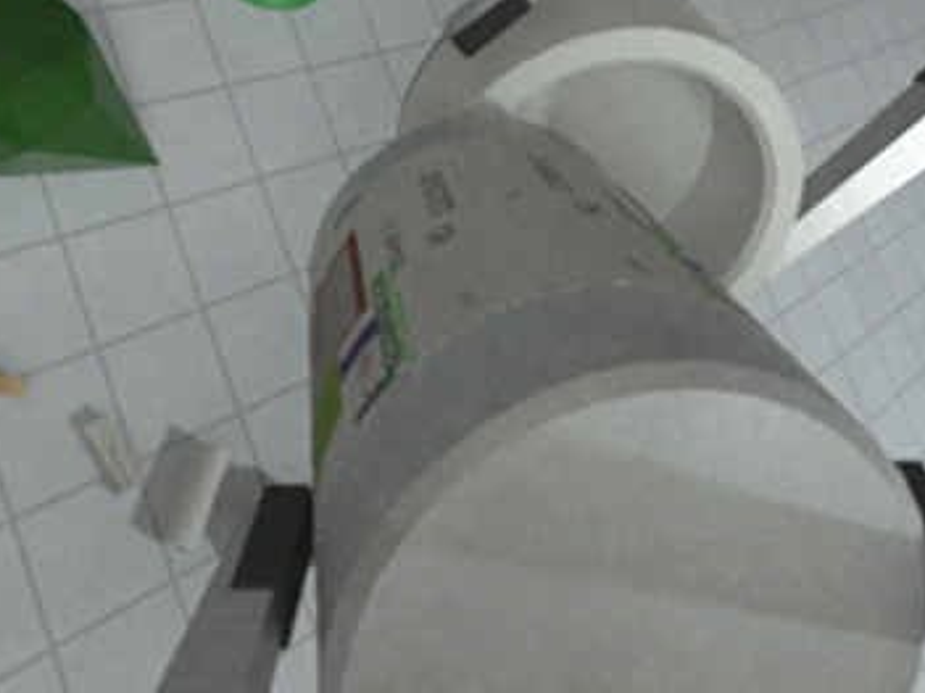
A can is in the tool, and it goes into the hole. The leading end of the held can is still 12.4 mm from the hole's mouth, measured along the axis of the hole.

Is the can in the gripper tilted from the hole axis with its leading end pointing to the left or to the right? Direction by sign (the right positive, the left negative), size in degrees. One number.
-4
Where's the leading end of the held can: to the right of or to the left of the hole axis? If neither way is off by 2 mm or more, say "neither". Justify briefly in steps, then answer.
Leading end at [475, 273], hole at [616, 214]
Gap along the axis ≈ 12.4 mm
Pushed straight in, it lands at [464, 238]
Its miss has a component of 149.3 px to the left
Scale that way ≈ 4.7 px/mm
Offset = 149.3 / 4.7 = 31.8 mm
=> left
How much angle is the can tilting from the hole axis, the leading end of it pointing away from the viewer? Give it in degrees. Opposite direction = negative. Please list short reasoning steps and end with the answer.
Leading end at [475, 273]
50 mm back along its center line: [528, 395]
If it were straight, that would be at [531, 458]
The difference has a component of 52.8 px toward the viewer
At about 4.77 px/mm, that's 52.8 / 4.77 = 11.1 mm
Its tail end leans asin(11.1 / 50) = 13° that way, so its leading end points away from the viewer
=> 13
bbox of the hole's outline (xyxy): [456, 66, 768, 345]
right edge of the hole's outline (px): [764, 150]
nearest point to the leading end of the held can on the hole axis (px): [634, 246]
